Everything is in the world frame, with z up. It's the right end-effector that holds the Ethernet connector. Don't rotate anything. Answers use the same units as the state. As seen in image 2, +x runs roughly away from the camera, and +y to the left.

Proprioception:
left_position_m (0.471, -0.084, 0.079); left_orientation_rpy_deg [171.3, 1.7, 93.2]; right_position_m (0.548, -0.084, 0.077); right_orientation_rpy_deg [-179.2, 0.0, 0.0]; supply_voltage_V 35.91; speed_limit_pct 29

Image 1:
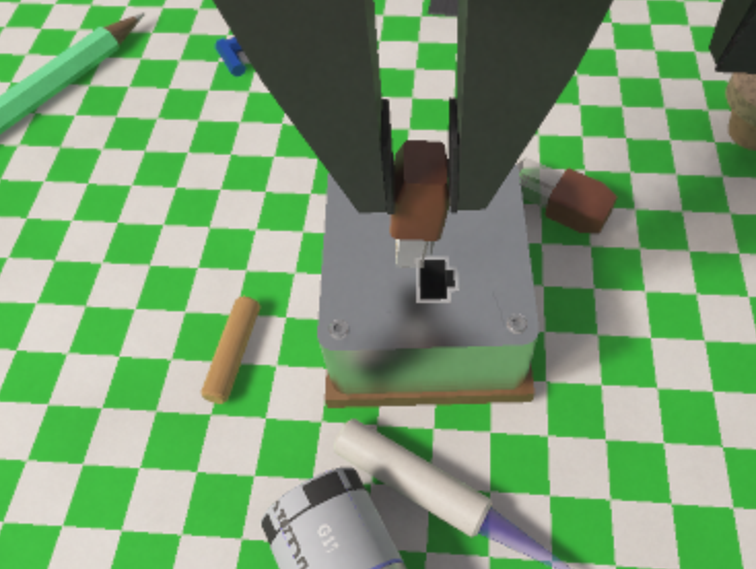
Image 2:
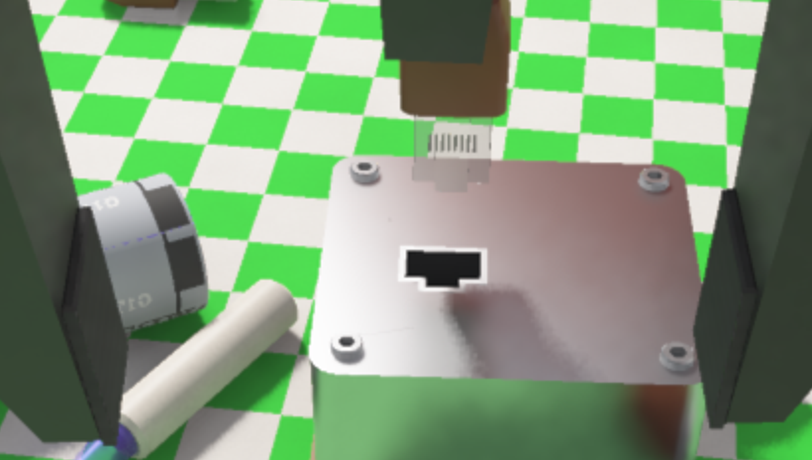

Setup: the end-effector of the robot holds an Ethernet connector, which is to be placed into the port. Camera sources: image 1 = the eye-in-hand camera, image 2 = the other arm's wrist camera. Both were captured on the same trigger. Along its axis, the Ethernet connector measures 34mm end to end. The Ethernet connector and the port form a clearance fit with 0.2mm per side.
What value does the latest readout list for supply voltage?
35.91 V
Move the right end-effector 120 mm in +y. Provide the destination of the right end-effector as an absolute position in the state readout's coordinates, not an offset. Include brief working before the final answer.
Now at (0.548, -0.084, 0.077)
Move by (0.000, 0.120, 0.000)
x: 0.548 + 0.000 = 0.548
y: -0.084 + 0.120 = 0.036
z: 0.077 + 0.000 = 0.077
Answer: (0.548, 0.036, 0.077)
